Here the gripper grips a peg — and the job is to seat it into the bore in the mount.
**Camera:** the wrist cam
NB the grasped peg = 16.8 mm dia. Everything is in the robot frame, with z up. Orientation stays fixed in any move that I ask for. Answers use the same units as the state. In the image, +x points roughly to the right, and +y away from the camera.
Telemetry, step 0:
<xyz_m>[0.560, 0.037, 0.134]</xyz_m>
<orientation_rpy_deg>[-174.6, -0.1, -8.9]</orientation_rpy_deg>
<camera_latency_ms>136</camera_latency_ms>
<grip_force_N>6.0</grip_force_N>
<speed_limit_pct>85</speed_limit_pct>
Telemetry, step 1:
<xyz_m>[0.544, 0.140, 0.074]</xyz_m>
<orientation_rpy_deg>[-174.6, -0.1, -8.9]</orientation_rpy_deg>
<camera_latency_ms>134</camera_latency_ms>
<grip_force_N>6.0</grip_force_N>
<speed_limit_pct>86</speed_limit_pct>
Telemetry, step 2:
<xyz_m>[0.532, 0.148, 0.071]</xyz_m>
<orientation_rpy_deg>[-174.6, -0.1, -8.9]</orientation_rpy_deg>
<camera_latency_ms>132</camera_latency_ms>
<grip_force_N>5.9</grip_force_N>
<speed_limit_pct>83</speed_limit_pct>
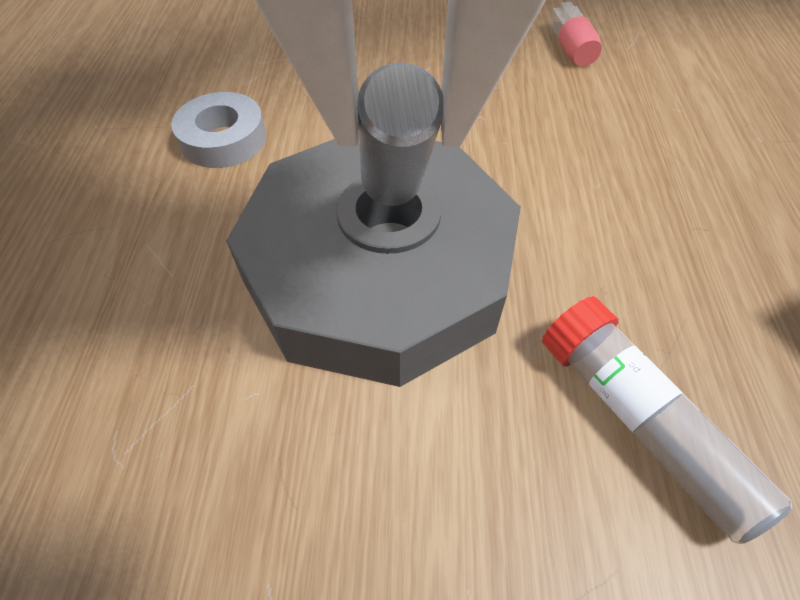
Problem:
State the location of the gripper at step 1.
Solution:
[0.544, 0.140, 0.074]
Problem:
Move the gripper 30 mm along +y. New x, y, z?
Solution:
[0.532, 0.178, 0.071]
